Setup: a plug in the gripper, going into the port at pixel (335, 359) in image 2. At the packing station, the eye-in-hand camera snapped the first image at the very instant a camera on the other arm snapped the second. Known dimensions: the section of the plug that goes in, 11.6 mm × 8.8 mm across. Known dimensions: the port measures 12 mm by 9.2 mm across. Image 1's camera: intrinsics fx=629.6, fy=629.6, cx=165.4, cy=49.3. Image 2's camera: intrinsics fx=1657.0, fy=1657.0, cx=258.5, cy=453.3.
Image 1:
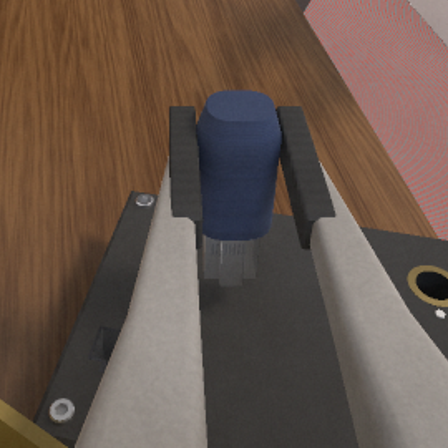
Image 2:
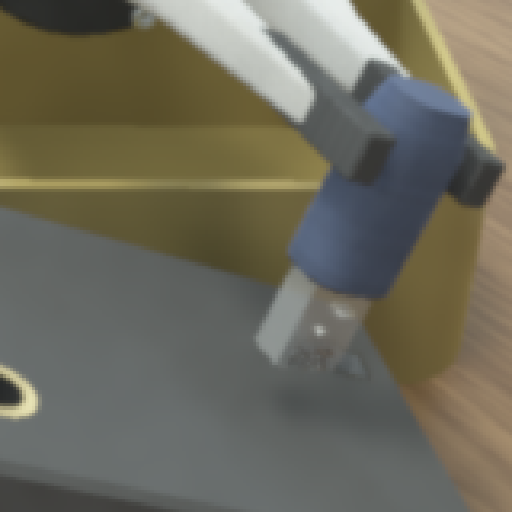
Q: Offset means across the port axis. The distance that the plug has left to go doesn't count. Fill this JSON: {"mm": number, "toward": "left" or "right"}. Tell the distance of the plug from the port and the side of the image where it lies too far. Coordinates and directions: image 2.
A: {"mm": 6.0, "toward": "left"}
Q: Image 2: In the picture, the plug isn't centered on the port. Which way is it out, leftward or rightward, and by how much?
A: Leftward, 6.0 mm
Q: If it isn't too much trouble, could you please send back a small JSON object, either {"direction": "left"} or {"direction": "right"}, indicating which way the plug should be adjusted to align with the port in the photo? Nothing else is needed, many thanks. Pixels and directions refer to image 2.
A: {"direction": "right"}
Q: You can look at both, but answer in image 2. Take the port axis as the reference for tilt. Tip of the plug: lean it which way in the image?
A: Left
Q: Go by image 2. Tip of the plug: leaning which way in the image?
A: Right
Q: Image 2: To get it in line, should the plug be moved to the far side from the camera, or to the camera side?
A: To the far side from the camera, 26.8 mm.
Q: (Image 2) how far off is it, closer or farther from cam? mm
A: closer, 26.8 mm
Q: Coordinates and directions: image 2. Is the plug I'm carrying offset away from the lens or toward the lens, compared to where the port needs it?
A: It's offset toward the lens.
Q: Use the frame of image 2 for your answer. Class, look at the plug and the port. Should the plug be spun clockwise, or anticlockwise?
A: clockwise
